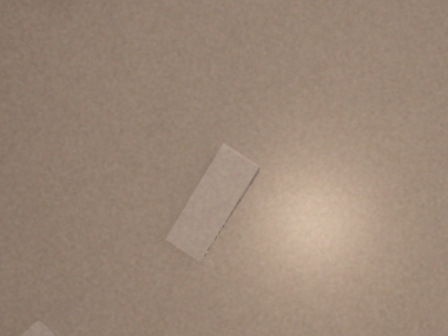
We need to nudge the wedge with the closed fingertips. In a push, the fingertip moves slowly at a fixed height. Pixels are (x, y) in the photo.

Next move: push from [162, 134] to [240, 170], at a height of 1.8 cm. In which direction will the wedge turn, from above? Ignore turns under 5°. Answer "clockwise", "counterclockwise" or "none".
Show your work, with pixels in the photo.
In the photo, it goes mostly right.
The center of mass is at [220, 191].
The push's line passes above the center of mass.
Pushing right, above the center of mass, turns it clockwise.
Answer: clockwise
